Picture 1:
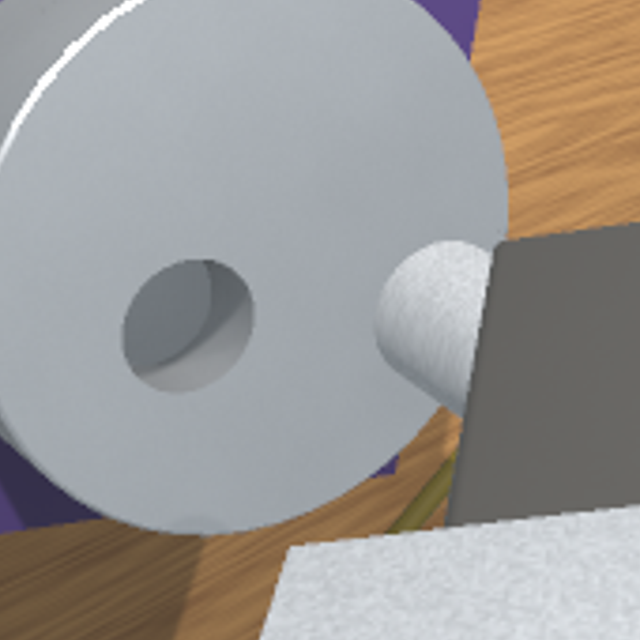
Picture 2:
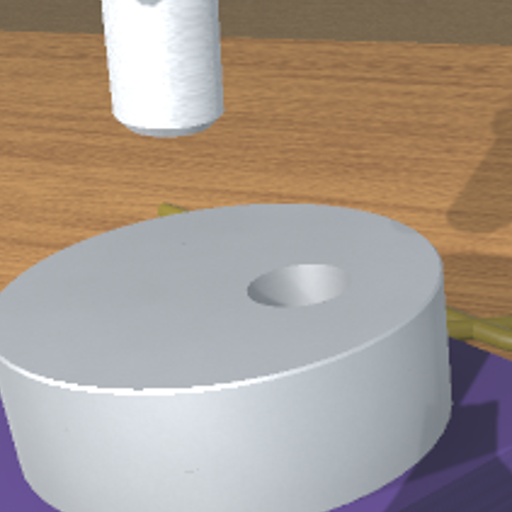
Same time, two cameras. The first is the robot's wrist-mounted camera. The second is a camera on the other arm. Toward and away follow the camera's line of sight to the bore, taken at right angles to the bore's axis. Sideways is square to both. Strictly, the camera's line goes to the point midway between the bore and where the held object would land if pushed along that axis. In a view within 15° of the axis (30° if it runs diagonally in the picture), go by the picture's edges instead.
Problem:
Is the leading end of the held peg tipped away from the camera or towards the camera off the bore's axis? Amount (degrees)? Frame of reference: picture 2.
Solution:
away, 3 degrees

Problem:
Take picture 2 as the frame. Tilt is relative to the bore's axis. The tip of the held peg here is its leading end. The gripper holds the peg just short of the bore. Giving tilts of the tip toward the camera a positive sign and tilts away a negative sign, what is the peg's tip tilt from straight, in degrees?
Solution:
-3°

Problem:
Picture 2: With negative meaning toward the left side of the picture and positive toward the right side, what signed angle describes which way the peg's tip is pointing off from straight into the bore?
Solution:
-5°

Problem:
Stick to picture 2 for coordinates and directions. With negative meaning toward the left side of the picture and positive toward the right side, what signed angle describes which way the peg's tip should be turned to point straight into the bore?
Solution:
+5°

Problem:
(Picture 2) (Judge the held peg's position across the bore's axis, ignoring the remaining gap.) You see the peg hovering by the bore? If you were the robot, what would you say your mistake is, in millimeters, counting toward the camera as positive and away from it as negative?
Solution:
-6 mm

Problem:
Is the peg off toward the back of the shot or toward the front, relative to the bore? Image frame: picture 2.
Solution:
Toward the back
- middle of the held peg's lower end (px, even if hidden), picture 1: (431,305)
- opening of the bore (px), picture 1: (190,326)
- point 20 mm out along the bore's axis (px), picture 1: (272,375)
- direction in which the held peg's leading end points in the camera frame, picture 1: [-0.65, -0.33, 0.68]
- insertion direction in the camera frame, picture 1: [-0.73, -0.28, 0.63]
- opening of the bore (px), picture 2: (299,284)
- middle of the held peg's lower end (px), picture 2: (169,122)
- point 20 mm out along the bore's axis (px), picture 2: (284,174)
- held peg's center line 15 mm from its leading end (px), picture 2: (162,30)
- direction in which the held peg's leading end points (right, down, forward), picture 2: [-0.01, 0.82, 0.57]
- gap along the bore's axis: 29 mm
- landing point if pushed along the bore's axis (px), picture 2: (198,285)
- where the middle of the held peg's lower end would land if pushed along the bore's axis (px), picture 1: (301,246)
